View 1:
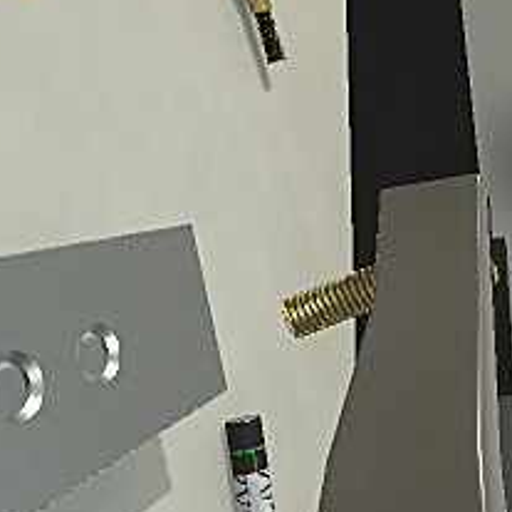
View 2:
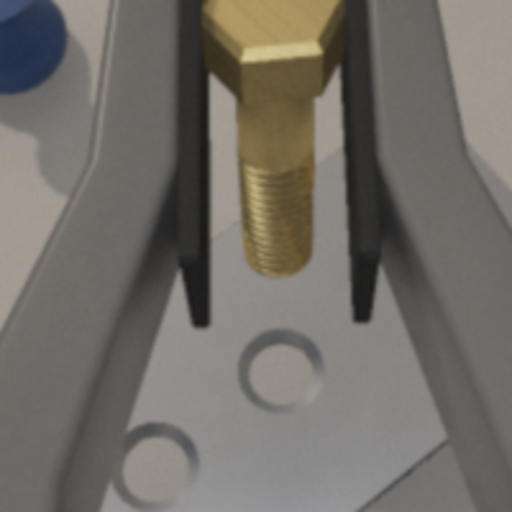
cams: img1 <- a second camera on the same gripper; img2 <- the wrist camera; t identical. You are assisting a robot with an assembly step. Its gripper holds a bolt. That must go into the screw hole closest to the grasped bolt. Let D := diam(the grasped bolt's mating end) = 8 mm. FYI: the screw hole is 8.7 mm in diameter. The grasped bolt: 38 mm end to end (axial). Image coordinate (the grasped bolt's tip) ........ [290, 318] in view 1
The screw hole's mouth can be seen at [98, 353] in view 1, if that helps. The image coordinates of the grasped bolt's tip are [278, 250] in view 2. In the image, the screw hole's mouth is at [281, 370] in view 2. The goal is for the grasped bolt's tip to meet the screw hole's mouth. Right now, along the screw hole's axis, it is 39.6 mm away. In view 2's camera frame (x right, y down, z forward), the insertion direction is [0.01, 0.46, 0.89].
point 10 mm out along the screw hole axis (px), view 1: [145, 347]
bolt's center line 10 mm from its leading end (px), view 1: [341, 299]
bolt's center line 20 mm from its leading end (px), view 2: [275, 131]
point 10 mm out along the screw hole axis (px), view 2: [280, 347]
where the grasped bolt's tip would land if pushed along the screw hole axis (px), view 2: [281, 358]
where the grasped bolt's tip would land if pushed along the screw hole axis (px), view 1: [100, 345]

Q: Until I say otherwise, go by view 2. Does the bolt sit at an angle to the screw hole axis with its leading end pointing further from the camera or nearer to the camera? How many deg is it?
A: 14.5° nearer

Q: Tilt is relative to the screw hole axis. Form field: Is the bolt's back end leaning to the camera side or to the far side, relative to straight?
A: The back end leans 14.5° to the far side.

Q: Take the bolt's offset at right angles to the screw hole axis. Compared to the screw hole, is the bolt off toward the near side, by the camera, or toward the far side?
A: Toward the far side, 2 mm.

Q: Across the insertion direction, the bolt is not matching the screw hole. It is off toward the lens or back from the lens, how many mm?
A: Back from the lens, 2 mm.

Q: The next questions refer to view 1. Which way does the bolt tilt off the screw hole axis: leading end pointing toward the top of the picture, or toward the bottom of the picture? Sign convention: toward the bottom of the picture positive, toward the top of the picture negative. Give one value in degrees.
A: +12.8

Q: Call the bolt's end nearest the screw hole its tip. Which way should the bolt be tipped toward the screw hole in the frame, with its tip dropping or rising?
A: rising

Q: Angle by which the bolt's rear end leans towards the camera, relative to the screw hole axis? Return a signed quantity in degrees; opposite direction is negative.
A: -6.9

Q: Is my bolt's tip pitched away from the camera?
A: No.

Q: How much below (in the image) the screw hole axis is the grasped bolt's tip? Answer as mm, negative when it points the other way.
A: -1

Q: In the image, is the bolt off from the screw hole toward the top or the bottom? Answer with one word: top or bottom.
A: top
